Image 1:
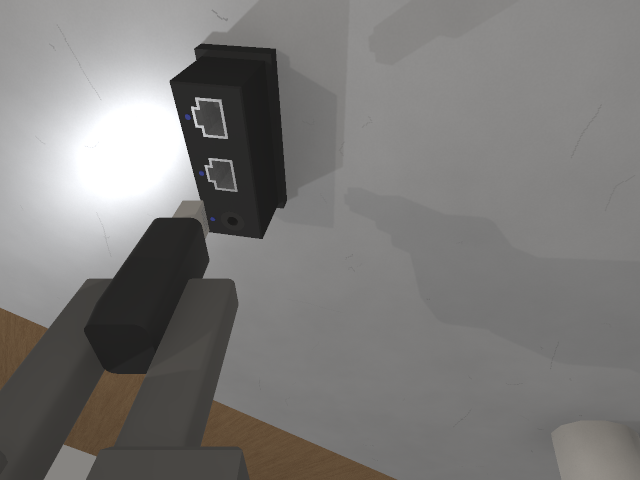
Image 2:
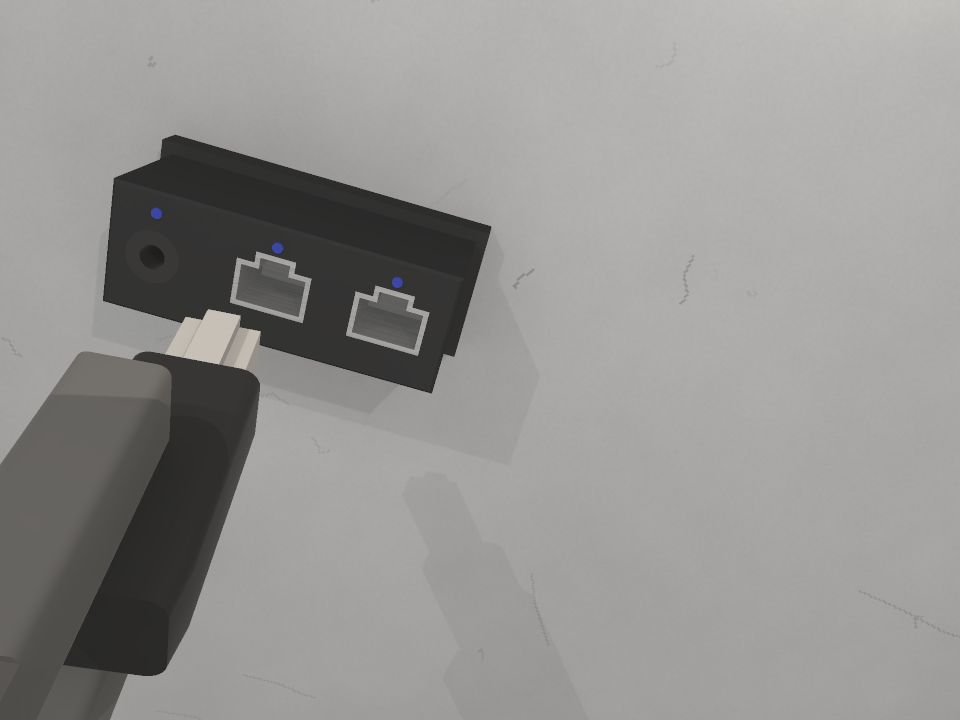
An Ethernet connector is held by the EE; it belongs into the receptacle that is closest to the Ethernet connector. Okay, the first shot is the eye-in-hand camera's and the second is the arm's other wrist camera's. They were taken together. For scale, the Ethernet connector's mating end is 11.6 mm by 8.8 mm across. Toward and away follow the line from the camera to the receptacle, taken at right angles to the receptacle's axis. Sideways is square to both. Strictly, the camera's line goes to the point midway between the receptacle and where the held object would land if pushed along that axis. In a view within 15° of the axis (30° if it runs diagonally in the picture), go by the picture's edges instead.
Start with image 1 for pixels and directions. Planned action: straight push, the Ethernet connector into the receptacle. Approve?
Not yet. Swing the Ethernet connector's back end 4° left and 12° away from the camera, pivoting on its tip. Then slide it straight in.
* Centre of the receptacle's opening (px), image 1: (223, 175)
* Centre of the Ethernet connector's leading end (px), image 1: (196, 215)
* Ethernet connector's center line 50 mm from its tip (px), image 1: (133, 332)
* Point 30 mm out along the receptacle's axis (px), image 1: (188, 226)
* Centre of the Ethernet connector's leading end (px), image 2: (222, 340)
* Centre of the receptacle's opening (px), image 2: (270, 290)
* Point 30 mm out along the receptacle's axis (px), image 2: (209, 353)
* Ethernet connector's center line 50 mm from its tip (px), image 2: (106, 592)
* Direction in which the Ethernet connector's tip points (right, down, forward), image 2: [0.00, -0.57, 0.82]
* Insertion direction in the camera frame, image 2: [0.08, -0.40, 0.92]
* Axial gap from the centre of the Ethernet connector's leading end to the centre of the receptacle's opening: 24.3 mm
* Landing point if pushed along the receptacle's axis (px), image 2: (269, 291)
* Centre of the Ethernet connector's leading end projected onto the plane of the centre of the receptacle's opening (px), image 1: (223, 175)
